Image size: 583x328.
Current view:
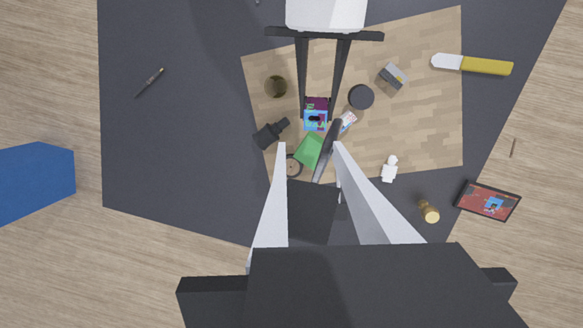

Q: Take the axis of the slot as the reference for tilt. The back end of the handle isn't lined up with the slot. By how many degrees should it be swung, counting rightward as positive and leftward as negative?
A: +10°
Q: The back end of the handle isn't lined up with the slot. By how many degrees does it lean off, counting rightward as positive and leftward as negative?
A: -10°
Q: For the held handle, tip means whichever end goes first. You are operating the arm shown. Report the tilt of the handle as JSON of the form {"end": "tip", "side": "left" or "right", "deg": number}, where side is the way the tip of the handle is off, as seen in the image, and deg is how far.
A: {"end": "tip", "side": "right", "deg": 10}
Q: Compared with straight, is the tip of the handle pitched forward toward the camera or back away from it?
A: The tip is pitched forward toward the camera.
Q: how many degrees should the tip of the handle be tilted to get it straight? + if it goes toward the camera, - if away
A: -3°
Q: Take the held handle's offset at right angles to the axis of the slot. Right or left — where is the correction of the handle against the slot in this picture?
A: Left
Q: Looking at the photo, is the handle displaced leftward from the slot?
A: No
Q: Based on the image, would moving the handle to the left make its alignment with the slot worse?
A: No
